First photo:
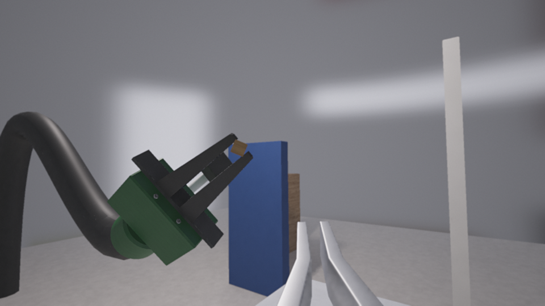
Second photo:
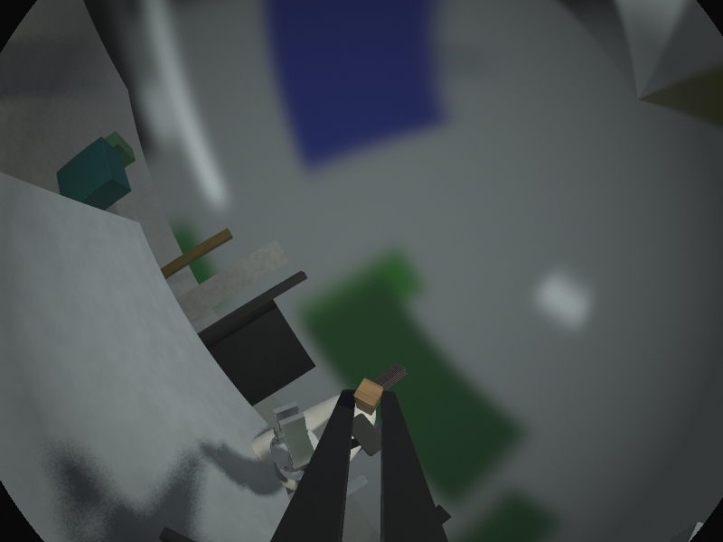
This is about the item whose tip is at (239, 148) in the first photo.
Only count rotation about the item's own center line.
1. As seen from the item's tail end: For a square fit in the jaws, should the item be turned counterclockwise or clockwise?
counterclockwise
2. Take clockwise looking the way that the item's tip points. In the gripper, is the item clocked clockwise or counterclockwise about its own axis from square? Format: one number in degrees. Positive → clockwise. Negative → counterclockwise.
27
